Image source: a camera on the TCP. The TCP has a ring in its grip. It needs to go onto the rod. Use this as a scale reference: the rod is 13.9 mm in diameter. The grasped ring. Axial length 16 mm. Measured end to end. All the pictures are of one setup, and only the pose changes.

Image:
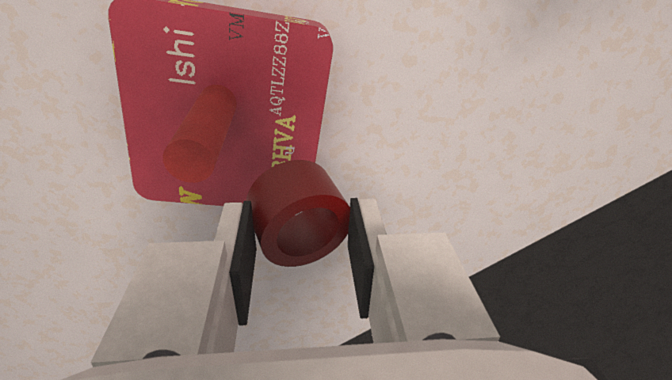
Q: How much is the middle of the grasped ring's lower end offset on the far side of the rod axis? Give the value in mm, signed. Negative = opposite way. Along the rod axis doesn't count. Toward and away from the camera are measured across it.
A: 1

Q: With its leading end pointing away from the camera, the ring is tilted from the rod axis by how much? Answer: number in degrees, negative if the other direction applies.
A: -1

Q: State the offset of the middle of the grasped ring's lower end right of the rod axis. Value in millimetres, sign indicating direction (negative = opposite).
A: 29
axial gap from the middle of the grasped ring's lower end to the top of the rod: 5 mm

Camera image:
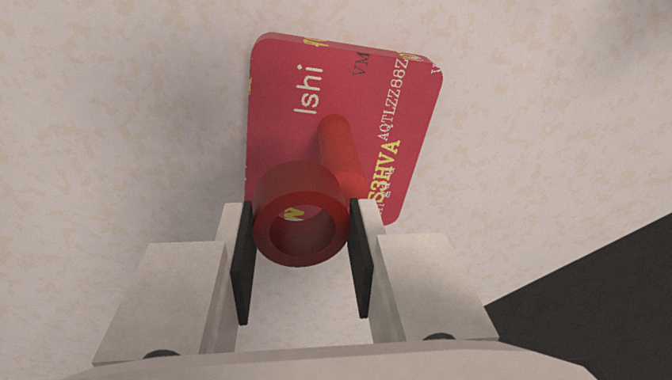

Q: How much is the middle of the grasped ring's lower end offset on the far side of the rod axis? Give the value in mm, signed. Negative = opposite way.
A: -5

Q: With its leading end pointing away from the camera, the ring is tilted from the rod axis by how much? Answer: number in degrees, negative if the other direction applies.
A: -1

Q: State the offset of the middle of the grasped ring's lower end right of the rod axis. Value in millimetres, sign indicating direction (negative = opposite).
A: -15
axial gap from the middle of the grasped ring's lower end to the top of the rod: 8 mm

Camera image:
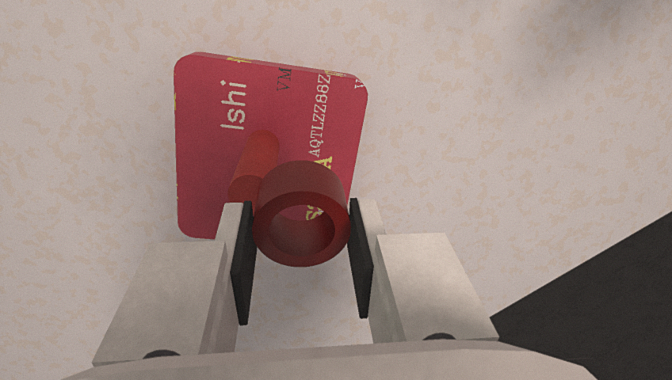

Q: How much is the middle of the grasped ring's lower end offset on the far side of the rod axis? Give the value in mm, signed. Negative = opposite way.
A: -5

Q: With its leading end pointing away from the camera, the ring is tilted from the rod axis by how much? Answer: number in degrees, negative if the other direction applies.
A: -7

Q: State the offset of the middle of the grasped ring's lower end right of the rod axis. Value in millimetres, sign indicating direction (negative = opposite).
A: 15
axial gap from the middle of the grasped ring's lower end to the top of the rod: 7 mm

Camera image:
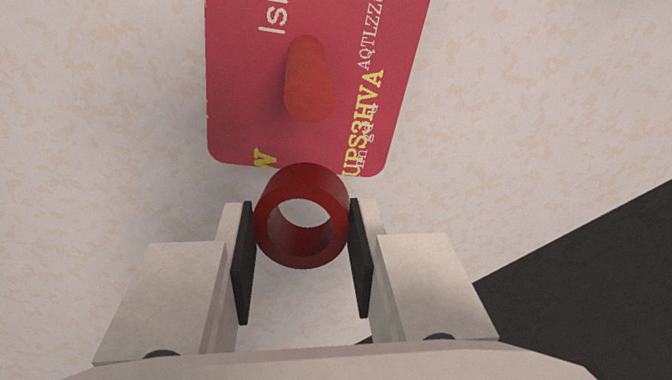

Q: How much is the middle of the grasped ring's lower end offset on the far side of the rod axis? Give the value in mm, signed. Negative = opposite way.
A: 30

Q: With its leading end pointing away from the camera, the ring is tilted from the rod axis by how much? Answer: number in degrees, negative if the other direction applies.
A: 10

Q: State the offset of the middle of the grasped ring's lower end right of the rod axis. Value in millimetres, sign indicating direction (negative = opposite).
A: -3
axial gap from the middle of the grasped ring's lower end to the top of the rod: 4 mm

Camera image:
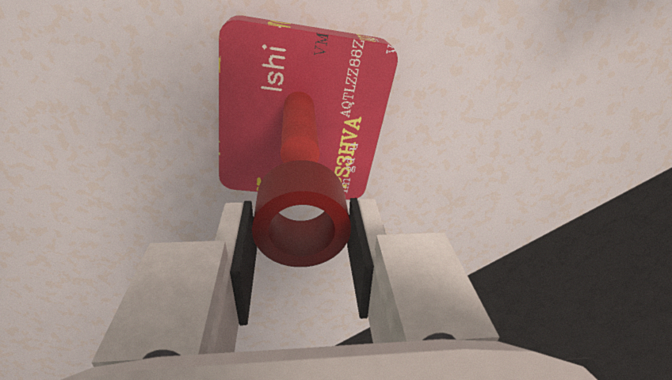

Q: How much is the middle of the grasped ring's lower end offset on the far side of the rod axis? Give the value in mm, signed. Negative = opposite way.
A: 0

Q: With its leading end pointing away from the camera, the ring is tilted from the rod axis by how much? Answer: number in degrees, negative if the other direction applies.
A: 0

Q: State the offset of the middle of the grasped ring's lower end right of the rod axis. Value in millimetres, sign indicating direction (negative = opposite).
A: 0
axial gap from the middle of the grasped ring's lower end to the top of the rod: 27 mm

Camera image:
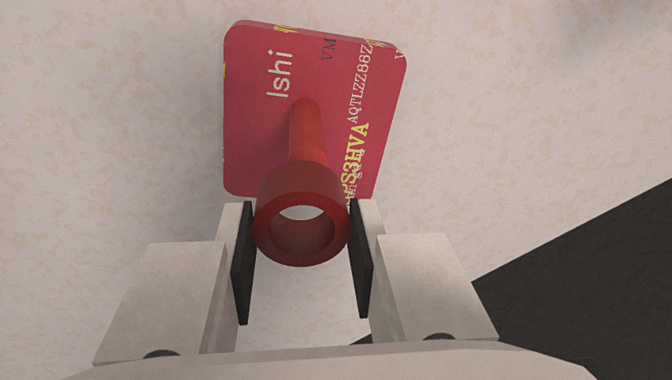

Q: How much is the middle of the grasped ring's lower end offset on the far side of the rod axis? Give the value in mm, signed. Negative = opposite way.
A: -2

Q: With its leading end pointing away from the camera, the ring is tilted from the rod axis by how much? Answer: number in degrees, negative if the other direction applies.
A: 0

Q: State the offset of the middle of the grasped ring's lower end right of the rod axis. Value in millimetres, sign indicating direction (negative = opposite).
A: -3
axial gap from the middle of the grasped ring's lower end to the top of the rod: 22 mm

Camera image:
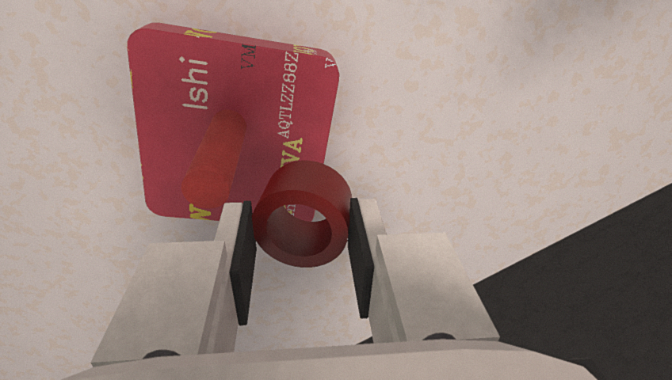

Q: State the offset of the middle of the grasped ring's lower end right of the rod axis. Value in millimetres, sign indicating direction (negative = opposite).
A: 30
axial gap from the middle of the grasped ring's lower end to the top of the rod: 5 mm

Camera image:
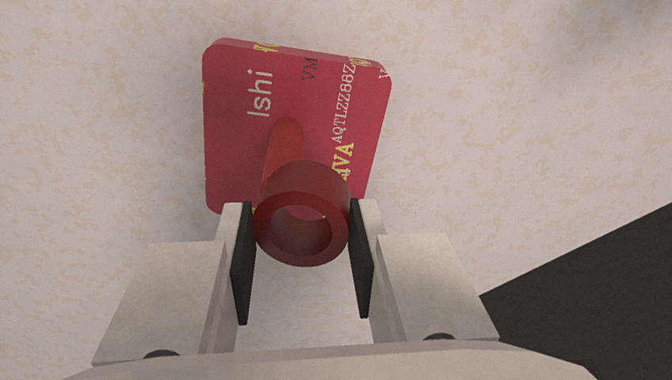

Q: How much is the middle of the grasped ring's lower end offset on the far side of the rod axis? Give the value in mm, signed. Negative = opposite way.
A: -7

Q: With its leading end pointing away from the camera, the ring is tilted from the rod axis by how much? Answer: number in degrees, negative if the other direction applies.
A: -1

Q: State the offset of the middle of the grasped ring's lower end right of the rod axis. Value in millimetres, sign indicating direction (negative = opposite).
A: 9
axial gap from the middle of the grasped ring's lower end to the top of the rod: 13 mm
